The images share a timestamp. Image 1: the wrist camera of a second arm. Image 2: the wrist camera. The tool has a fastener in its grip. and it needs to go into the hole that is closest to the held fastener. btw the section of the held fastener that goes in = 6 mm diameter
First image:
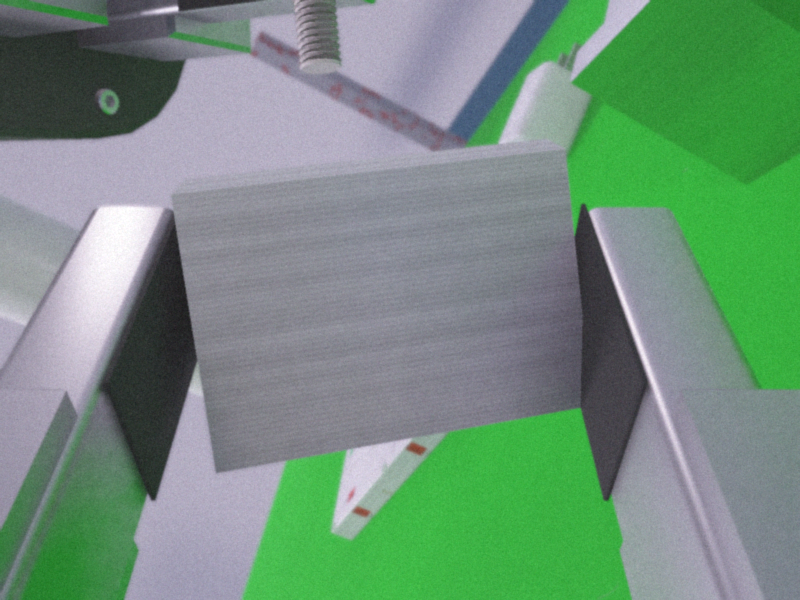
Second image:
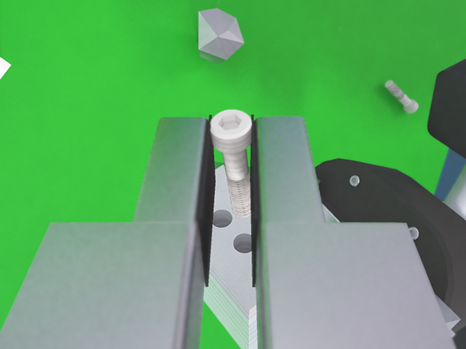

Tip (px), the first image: (321, 68)
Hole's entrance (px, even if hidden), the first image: (318, 173)
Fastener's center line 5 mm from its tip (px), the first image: (317, 31)
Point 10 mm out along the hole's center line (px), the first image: (308, 101)
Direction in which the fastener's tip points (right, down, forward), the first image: [0.10, 0.99, 0.04]
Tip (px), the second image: (242, 209)
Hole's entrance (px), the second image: (244, 243)
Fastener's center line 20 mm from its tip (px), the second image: (235, 162)
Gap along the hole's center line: 13.9 mm
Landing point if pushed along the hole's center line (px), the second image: (243, 235)
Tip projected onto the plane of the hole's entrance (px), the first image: (335, 170)

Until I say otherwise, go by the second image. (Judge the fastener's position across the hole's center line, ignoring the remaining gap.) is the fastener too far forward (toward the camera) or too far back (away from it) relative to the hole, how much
too far back, 2.6 mm

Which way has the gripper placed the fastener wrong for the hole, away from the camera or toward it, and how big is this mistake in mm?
Away from the camera, 2.6 mm.

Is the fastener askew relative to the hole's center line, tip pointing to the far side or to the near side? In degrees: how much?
0.1° to the far side

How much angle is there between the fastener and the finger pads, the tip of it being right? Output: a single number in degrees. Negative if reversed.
4.8

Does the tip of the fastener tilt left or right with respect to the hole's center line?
Right

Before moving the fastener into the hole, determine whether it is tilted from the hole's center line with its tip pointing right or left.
Right
